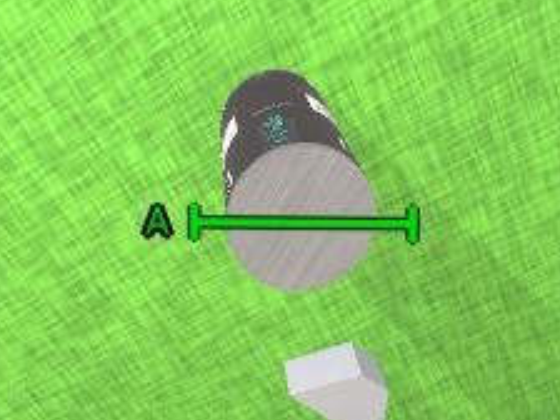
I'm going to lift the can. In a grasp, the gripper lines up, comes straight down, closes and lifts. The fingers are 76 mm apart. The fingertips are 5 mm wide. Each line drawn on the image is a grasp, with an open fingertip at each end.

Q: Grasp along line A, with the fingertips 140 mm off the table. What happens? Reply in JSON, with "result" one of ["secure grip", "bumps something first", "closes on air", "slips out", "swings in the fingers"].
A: {"result": "closes on air"}
